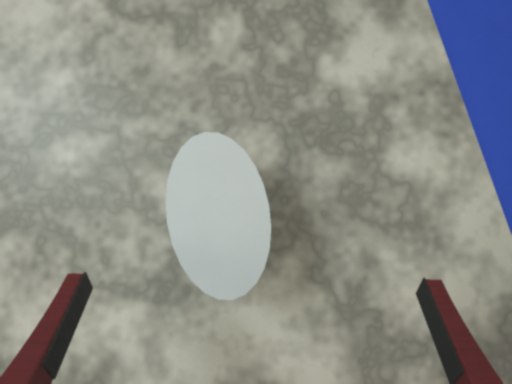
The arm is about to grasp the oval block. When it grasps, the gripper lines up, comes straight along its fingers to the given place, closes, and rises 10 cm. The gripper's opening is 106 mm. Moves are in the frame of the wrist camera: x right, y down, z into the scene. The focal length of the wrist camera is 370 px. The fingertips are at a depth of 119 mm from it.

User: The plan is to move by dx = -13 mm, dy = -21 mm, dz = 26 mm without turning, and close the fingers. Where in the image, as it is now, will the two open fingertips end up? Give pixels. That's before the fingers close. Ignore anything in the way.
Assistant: [86, 209] and [357, 214]

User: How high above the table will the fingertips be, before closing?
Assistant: 26 mm

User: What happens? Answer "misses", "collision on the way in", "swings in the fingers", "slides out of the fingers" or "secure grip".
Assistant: secure grip
